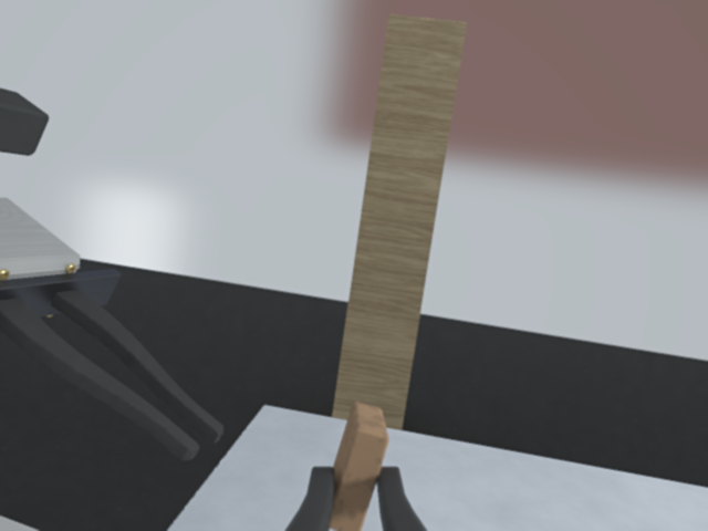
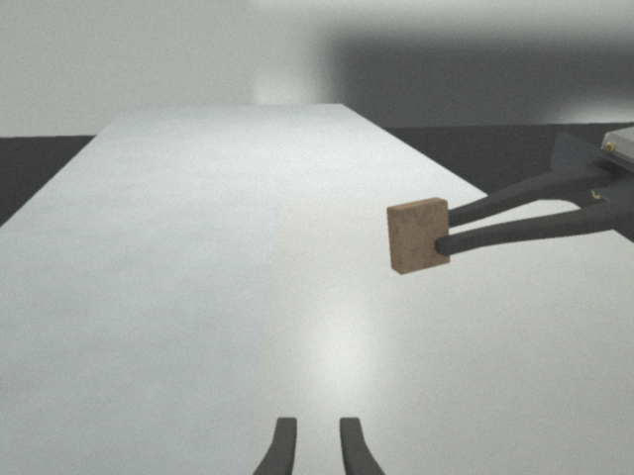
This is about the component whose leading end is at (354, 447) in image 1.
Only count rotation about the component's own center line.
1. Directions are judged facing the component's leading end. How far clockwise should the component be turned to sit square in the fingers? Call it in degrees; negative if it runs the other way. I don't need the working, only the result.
17
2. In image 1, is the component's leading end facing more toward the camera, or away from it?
Away
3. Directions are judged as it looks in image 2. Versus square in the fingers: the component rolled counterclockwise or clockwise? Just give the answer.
Counterclockwise
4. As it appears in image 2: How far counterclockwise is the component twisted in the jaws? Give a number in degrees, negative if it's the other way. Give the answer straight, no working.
17
